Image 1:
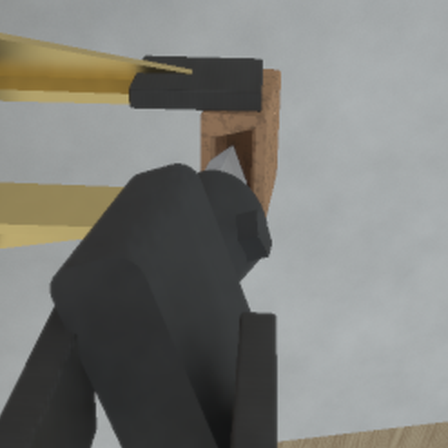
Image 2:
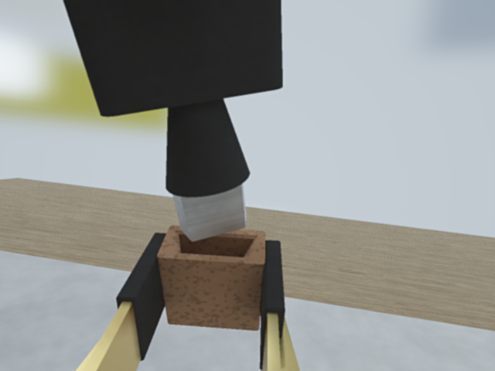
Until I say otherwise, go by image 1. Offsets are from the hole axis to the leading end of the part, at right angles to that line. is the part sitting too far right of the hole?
yes
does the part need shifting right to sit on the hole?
no
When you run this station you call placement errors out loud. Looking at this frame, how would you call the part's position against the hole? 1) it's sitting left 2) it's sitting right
2
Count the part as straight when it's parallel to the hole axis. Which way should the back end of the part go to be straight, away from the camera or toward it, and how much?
Away from the camera, 6 degrees.
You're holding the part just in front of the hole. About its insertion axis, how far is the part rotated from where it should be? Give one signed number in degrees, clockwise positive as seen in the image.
-21°
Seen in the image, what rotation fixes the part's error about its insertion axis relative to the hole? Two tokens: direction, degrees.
clockwise 21
